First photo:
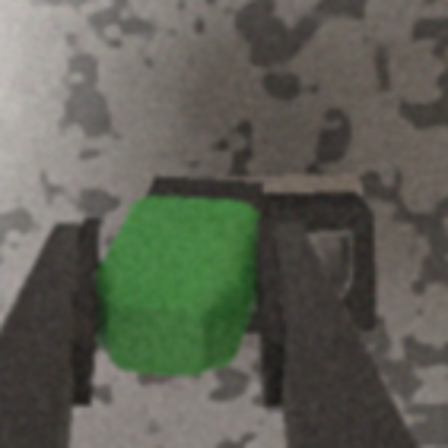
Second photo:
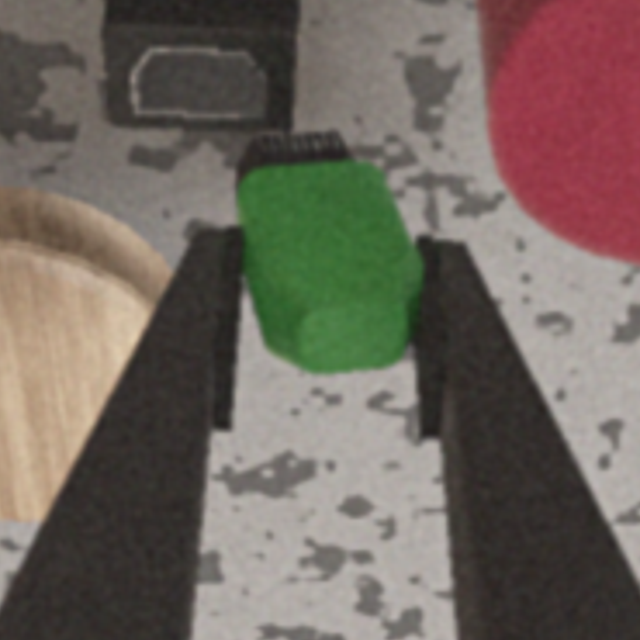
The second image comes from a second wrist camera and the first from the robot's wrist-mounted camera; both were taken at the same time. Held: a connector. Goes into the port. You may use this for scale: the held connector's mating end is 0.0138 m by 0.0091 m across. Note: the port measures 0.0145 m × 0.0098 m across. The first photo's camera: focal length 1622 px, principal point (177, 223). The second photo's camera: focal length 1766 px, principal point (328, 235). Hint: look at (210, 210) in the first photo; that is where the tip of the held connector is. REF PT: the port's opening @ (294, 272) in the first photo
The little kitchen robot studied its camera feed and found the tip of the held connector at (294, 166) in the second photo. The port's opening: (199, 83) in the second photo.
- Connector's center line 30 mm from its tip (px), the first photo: (161, 326)
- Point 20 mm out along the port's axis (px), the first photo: (307, 304)
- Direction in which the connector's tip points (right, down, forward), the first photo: [0.20, -0.44, 0.88]
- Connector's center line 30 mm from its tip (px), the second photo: (347, 319)
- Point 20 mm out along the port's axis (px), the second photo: (186, 220)
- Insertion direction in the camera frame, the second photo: [0.02, -0.77, 0.64]
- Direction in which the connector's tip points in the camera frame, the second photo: [-0.19, -0.55, 0.82]
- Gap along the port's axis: 3.8 mm
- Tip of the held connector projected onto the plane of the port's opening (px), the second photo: (295, 141)
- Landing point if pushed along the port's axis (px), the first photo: (209, 205)

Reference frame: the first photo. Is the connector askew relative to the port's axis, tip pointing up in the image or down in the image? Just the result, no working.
Up

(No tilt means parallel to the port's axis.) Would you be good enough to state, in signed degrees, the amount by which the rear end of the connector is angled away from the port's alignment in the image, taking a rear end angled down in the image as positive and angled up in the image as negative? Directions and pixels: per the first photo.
+17.1°

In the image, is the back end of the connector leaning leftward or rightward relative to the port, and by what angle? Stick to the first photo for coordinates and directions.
Leftward, 11.4°

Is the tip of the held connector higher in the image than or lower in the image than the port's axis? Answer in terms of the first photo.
Higher

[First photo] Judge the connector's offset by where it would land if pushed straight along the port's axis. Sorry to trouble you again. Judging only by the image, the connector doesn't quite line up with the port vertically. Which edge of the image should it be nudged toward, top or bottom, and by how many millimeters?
Bottom, 8.9 mm

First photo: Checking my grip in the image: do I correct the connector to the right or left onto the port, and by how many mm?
Right, 11.1 mm

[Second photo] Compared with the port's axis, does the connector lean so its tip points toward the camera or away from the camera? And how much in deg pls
Away, 17.8 degrees
